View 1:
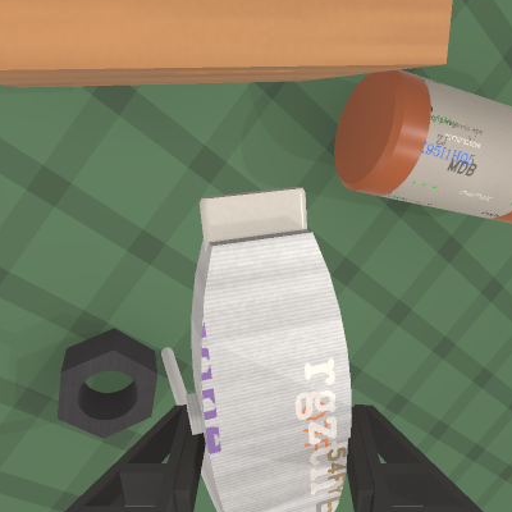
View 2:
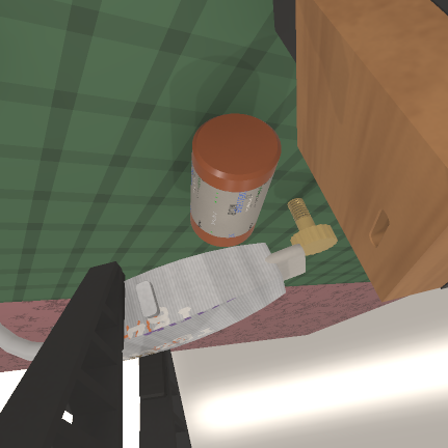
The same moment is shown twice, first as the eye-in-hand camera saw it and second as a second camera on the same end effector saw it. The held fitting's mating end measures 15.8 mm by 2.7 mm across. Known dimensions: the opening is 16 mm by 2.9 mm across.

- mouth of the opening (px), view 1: (234, 72)
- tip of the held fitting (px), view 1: (253, 192)
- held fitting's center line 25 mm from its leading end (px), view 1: (266, 348)
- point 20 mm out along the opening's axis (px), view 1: (243, 218)
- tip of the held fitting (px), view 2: (302, 258)
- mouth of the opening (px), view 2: (378, 229)
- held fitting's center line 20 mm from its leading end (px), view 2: (218, 290)
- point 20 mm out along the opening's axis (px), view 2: (282, 257)
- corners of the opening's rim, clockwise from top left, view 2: (381, 208), (389, 220), (375, 248), (368, 236)
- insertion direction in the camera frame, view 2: [0.91, -0.33, -0.23]
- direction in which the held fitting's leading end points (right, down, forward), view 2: [0.89, -0.41, -0.20]
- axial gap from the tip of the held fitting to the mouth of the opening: 16.0 mm
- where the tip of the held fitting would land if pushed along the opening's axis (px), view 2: (379, 236)
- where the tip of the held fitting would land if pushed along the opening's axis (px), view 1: (247, 71)
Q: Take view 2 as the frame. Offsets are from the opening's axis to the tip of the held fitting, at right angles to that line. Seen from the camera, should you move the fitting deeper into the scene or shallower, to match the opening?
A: Shallower
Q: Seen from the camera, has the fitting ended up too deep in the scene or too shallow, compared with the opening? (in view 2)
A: Too deep
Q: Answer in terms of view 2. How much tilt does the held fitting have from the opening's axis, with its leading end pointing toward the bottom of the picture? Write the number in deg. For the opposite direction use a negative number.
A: -4.9
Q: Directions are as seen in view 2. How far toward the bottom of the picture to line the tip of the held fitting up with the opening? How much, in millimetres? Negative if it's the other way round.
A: -1.4
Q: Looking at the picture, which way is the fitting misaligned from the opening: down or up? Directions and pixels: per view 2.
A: Down
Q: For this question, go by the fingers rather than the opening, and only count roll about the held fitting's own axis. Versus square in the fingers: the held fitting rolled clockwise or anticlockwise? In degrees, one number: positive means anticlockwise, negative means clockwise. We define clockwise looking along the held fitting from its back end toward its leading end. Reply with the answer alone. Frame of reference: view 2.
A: -16.8
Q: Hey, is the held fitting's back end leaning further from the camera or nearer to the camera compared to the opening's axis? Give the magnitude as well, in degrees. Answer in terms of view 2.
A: 0.5° nearer
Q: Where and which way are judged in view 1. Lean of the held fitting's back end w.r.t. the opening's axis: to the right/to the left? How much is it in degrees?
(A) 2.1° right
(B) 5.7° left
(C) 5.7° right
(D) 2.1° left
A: A
